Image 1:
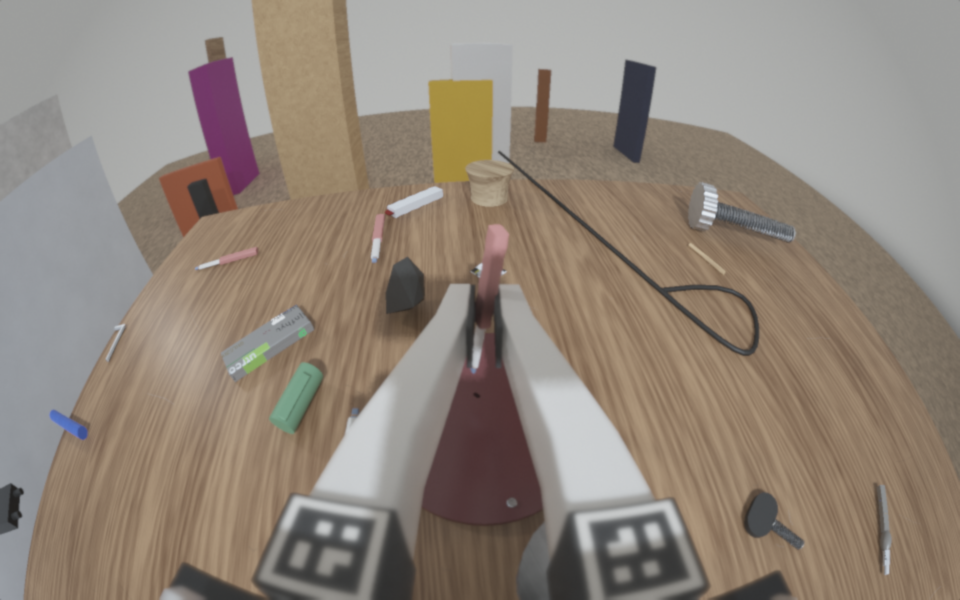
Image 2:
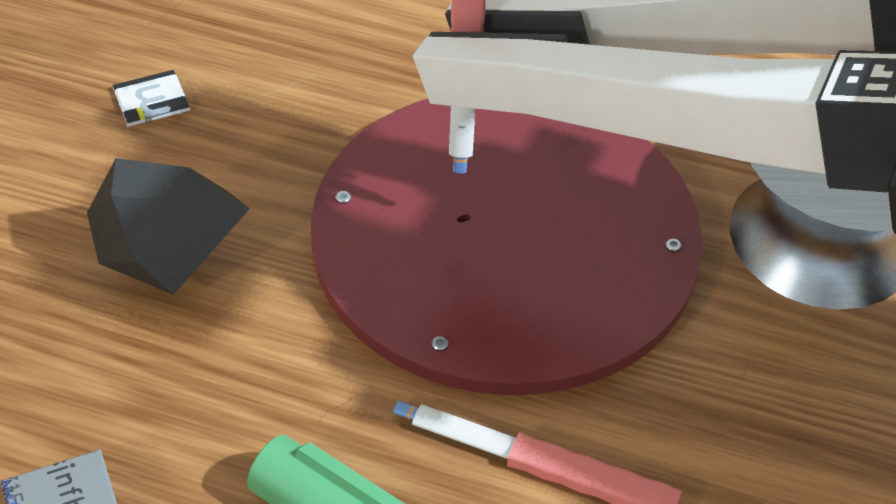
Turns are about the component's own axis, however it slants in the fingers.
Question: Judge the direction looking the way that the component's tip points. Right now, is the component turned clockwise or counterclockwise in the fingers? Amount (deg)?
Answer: 21° counterclockwise
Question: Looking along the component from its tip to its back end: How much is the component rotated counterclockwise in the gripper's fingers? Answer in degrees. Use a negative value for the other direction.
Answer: -21
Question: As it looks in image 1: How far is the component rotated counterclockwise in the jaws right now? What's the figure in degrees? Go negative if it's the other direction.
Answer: 21
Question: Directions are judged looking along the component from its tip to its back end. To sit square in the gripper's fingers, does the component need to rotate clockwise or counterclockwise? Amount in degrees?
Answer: 21° counterclockwise
